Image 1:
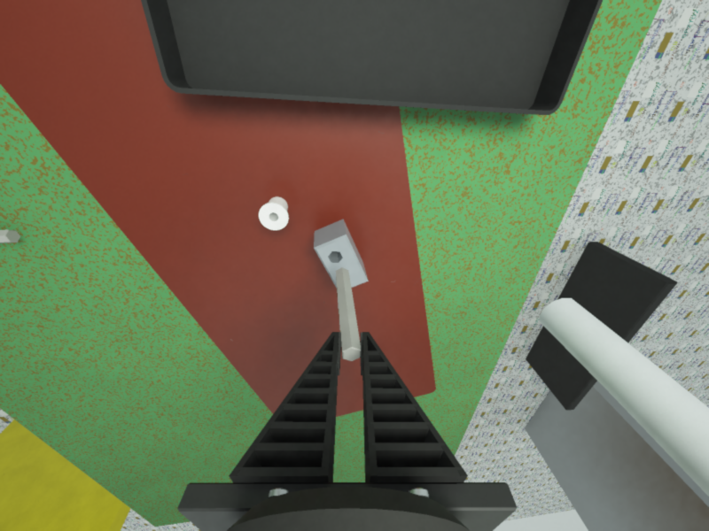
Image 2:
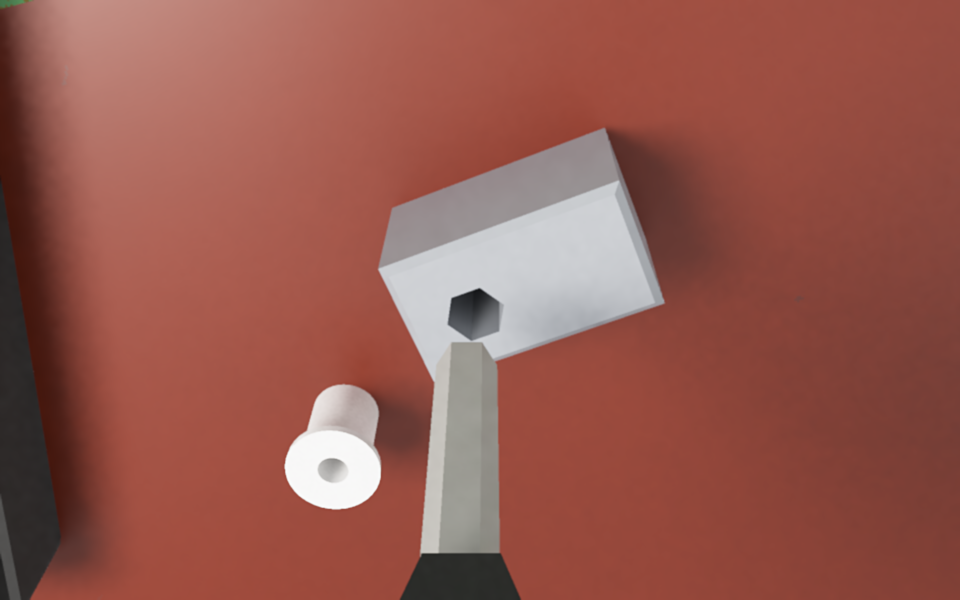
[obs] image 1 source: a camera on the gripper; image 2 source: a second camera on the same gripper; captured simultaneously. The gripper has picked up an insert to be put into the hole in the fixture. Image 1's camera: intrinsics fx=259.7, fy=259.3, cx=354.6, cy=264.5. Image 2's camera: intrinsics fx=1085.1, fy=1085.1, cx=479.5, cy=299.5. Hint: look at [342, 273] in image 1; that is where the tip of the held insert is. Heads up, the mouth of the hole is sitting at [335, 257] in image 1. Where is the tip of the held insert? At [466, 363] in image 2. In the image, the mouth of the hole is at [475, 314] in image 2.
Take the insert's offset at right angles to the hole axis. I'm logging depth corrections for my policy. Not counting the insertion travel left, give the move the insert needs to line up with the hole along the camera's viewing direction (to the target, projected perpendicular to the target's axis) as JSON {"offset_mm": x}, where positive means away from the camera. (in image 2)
{"offset_mm": 3.4}

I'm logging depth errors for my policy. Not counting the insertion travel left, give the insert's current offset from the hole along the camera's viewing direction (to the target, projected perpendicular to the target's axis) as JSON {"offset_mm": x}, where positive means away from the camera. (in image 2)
{"offset_mm": -3.4}

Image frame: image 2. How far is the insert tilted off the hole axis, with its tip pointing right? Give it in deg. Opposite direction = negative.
-0.5

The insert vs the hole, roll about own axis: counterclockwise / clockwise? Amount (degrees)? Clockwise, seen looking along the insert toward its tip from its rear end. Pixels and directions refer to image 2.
22.6° clockwise

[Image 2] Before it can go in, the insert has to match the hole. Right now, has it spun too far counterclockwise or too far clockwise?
clockwise

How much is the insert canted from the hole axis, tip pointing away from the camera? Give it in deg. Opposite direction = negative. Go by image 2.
-0.2

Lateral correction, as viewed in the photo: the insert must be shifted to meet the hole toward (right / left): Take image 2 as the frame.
Right
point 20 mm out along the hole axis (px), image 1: [336, 271]
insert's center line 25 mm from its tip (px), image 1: [344, 296]
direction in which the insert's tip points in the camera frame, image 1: [-0.11, -0.54, 0.84]
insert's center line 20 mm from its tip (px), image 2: [464, 431]
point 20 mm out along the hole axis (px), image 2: [473, 369]
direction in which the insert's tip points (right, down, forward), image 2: [0.01, -0.46, 0.89]
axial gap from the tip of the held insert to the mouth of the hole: 23.8 mm
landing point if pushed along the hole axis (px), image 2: [470, 298]
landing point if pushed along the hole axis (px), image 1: [339, 255]

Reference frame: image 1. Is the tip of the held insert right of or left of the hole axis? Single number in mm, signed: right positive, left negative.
3.5

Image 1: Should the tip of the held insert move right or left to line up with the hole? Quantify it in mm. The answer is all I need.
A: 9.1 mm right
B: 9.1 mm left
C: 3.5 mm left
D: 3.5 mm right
C
